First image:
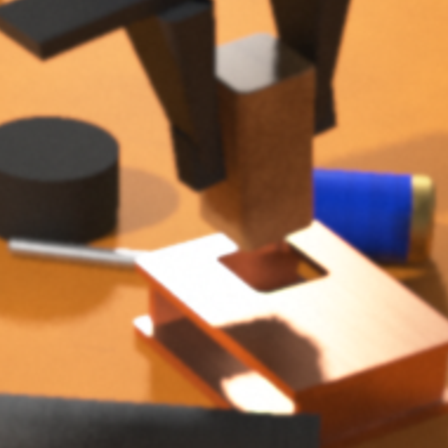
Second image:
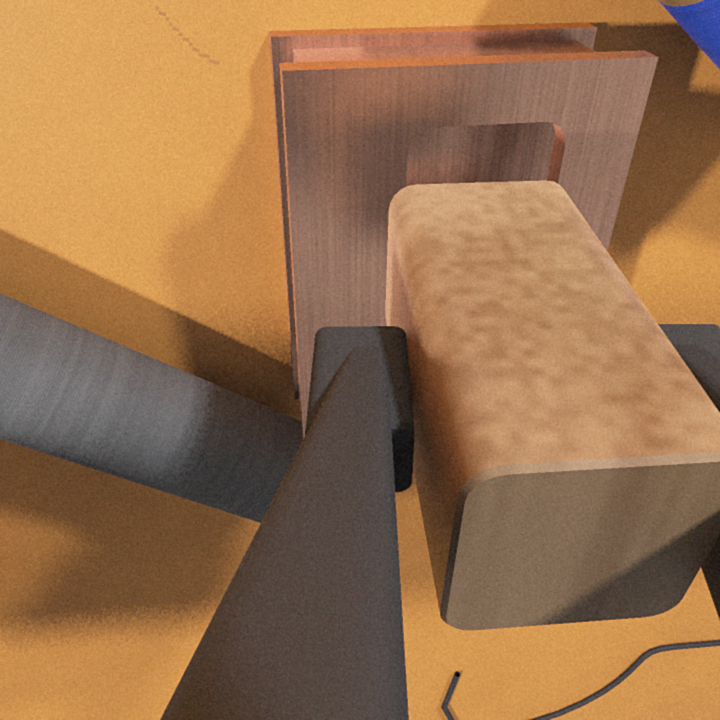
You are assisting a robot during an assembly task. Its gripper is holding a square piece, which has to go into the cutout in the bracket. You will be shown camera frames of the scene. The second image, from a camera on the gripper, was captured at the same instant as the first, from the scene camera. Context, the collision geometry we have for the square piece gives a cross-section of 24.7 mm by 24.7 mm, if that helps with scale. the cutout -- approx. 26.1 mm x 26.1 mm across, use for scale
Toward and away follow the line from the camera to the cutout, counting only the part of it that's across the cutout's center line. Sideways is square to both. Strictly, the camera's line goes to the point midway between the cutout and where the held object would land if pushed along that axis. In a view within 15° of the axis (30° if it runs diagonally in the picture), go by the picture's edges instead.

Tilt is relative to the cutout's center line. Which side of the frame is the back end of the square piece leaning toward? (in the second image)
Left
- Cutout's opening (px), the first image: [272, 266]
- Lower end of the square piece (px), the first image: [256, 220]
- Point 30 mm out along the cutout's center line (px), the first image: [278, 171]
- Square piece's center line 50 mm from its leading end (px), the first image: [253, 61]
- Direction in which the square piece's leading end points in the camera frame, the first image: [-0.03, 0.78, 0.63]
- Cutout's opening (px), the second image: [481, 203]
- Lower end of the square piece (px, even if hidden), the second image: [470, 260]
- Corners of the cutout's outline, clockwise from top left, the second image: [408, 128], [570, 120], [541, 266], [400, 277]
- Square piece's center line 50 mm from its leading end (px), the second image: [585, 554]
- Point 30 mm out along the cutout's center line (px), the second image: [553, 299]
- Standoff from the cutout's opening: 17 mm
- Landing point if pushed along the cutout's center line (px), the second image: [439, 210]
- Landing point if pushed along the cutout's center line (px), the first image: [253, 273]

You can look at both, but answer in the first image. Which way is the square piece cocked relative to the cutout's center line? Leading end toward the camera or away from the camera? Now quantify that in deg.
Away, 5°

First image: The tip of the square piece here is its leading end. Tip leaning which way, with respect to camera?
Away from the camera.

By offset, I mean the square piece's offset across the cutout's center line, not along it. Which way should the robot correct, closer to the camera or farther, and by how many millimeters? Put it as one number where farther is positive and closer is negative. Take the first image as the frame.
+5 mm
